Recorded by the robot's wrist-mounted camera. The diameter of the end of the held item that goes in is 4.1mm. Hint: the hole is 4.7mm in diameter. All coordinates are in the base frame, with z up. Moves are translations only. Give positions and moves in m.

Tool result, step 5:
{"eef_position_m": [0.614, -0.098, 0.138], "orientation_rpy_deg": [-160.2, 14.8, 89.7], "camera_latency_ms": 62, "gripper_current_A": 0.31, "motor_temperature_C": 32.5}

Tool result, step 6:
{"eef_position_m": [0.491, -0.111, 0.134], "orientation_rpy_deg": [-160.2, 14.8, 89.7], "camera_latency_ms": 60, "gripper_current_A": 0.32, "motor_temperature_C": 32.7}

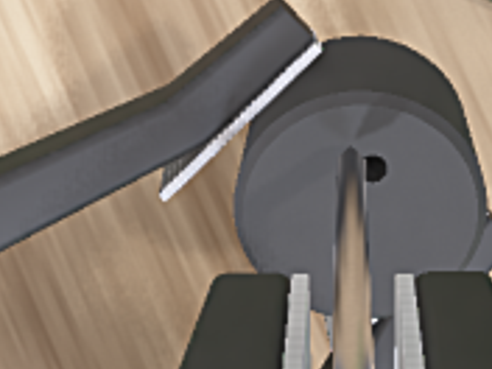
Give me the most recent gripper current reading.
0.32 A
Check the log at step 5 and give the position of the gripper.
[0.614, -0.098, 0.138]
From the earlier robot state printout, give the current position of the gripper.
[0.491, -0.111, 0.134]
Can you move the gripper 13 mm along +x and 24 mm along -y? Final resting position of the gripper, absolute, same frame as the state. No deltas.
[0.504, -0.135, 0.134]
